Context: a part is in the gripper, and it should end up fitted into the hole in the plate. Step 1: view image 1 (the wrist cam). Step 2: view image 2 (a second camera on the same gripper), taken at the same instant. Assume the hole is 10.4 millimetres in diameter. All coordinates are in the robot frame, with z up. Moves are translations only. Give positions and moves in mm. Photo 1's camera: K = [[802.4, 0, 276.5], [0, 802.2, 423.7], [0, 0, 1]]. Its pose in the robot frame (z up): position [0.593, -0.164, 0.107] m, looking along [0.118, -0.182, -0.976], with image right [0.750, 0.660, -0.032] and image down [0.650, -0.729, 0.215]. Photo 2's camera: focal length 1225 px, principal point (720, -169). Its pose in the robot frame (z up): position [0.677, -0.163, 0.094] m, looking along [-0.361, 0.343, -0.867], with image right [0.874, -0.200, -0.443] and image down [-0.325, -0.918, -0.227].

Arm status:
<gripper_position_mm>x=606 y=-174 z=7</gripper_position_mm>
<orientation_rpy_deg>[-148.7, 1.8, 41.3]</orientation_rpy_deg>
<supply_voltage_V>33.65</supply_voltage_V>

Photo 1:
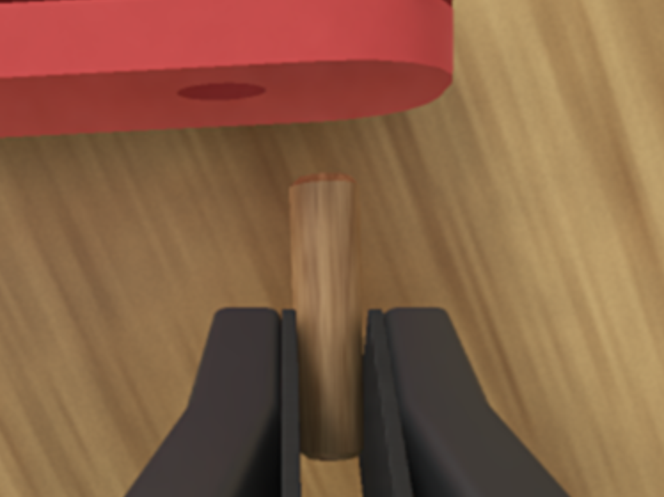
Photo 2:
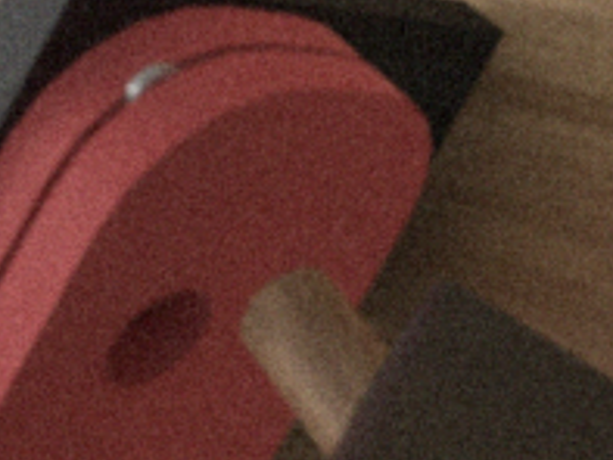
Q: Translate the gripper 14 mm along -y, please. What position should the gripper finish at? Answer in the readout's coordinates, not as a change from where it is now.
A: x=606 y=-188 z=7

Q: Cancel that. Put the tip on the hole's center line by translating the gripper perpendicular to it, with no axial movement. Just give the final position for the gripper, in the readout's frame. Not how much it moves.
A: x=598 y=-182 z=7
